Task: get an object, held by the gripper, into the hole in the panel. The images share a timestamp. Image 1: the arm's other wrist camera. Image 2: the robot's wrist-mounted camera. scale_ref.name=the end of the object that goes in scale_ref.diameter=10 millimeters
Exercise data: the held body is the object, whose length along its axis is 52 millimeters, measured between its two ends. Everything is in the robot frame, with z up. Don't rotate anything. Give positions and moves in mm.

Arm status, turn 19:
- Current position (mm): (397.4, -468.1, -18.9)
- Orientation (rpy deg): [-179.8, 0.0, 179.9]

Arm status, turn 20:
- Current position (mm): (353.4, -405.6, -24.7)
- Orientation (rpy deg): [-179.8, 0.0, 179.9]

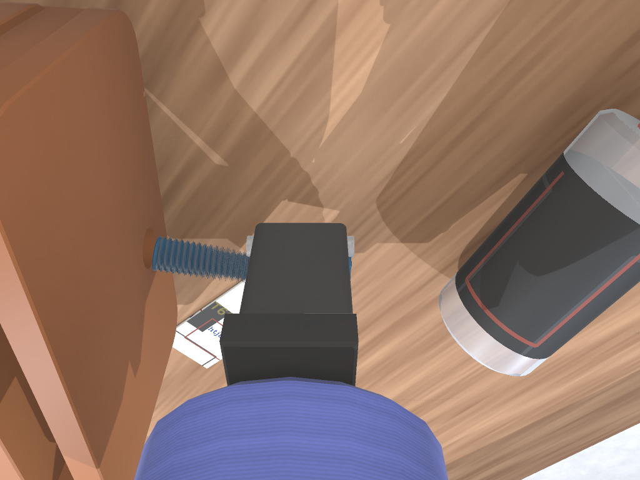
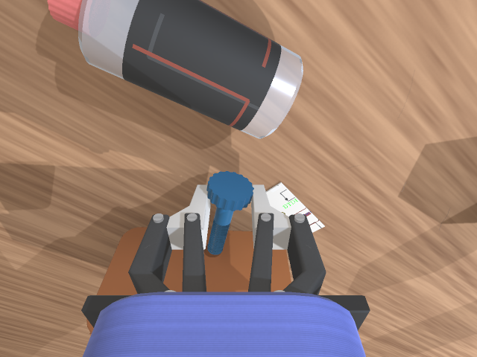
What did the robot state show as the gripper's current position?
(353.4, -405.6, -24.7)
